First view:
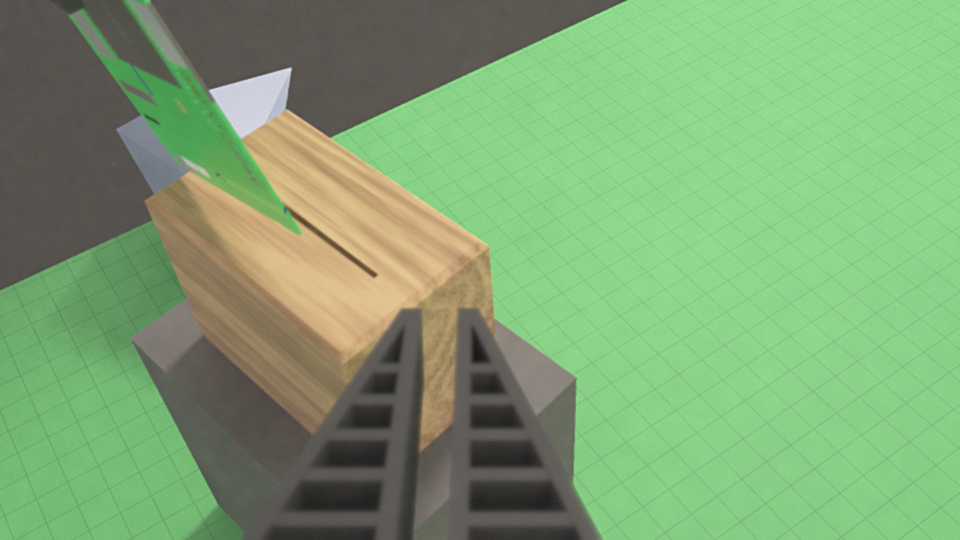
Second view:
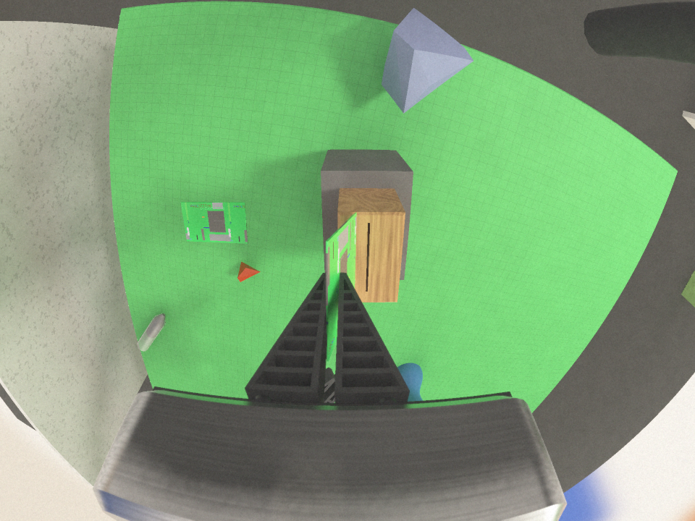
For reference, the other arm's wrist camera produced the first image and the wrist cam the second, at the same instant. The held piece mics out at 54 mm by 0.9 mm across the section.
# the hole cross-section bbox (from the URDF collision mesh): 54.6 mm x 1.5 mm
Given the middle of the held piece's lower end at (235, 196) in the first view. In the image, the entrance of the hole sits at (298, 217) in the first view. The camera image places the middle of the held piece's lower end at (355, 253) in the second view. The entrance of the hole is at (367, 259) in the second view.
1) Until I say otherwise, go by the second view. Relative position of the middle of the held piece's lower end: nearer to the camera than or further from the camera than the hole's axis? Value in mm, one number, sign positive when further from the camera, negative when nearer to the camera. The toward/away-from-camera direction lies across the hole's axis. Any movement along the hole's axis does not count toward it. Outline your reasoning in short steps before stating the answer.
The second view: leading end at (355, 253), hole at (367, 259)
The first view: leading end at (235, 196), hole at (298, 217)
Let g be the gap along the axis, d the offset away from the second view's camera, and s the offset to the right in the second view
s ≈ -8.2 mm
In the second view it looks -5.0 mm out along the axis: 0.49 g + 0.87 d + 0.03 s = -5.0
In the first view it looks 8.2 mm out along the axis: 0.72 g - 0.58 d + 0.38 s = 8.2
Solving: g = 7.8 mm, d = -9.8 mm
So: -9.8
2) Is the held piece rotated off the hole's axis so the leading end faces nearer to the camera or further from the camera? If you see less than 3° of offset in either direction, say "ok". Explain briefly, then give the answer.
Leading end at (355, 253)
50 mm back along its center line: (342, 277)
If it were straight, that would be at (357, 298)
The difference has a component of 19.4 px nearer to the camera
At about 1.6 px/mm, that's 19.4 / 1.6 = 12.1 mm
Its rear end leans asin(12.1 / 50) = 14° that way, so its leading end points further from the camera
So: further
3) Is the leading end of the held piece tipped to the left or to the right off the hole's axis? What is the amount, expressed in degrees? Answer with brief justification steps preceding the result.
Leading end at (355, 253)
50 mm back along its center line: (342, 277)
If it were straight, that would be at (357, 298)
The difference has a component of 12.9 px to the left
At about 1.94 px/mm, that's 12.9 / 1.94 = 6.6 mm
Its rear end leans asin(6.6 / 50) = 8° that way, so its leading end points to the right
So: right, 8°
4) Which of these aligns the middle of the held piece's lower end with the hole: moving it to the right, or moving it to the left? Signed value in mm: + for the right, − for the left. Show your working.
Leading end at (355, 253), hole at (367, 259)
Gap along the axis ≈ 7.8 mm
Pushed straight in, it lands at (354, 247)
Its miss has a component of 12.0 px to the left
Scale that way ≈ 1.46 px/mm
Offset = 12.0 / 1.46 = 8.2 mm
So: 8.2
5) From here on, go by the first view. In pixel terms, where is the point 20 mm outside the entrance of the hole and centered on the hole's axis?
(280, 153)
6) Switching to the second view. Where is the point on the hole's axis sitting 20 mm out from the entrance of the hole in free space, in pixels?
(369, 274)
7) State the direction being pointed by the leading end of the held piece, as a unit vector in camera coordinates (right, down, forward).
[0.16, -0.27, 0.95]
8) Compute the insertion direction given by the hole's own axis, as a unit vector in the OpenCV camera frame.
[0.00, -0.49, 0.87]
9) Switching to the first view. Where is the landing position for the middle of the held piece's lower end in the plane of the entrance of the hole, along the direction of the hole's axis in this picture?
(243, 220)
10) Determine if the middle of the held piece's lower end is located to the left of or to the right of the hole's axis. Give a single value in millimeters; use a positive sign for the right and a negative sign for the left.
-12.2
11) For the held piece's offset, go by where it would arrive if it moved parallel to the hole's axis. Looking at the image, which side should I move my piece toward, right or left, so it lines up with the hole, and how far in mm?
Right, 12.2 mm
